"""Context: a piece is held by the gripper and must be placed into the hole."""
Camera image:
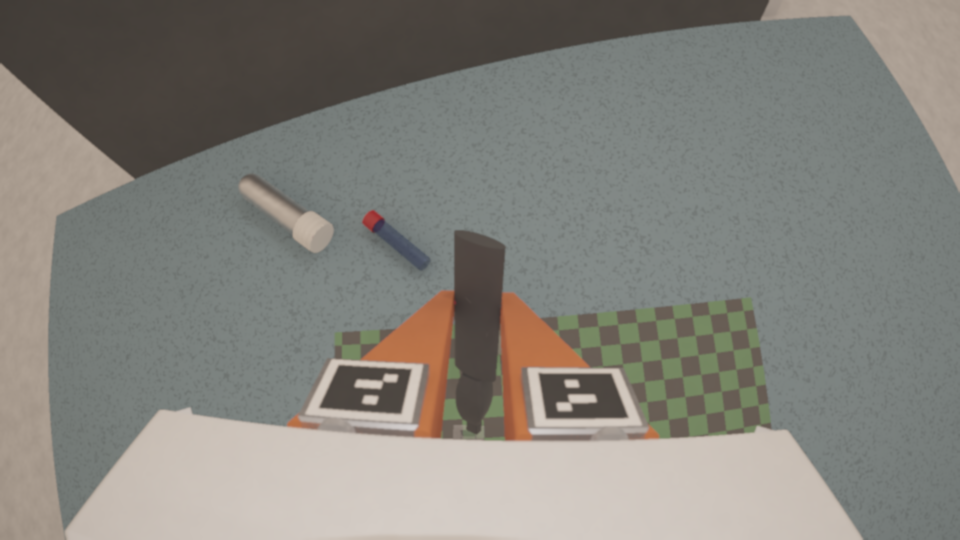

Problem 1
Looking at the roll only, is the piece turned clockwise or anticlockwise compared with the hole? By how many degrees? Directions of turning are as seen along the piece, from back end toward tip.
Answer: Clockwise, 27.1°

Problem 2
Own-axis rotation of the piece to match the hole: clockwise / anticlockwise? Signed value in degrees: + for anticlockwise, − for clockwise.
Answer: 27.1

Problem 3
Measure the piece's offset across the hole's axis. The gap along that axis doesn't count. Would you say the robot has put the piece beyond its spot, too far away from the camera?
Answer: No

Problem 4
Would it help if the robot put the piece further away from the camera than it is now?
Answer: Yes

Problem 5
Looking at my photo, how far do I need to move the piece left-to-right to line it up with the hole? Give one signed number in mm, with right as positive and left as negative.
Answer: -1.4 mm

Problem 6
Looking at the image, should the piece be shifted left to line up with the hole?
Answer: Yes

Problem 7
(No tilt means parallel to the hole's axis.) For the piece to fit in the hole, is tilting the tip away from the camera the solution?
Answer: No

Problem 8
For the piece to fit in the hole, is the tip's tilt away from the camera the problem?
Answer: Yes

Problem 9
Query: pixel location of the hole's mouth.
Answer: [468, 433]

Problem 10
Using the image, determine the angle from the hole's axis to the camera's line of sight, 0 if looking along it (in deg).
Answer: 37.6°

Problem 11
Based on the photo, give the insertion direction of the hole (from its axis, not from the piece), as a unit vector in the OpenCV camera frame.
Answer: [-0.03, 0.83, 0.56]

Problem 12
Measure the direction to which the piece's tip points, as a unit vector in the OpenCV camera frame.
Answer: [-0.03, 0.78, 0.62]

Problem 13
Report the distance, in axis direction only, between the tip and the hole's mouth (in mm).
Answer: 3.0 mm

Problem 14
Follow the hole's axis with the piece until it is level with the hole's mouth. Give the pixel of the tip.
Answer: [473, 435]

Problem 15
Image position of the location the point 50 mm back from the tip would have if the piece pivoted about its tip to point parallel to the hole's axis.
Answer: [476, 306]
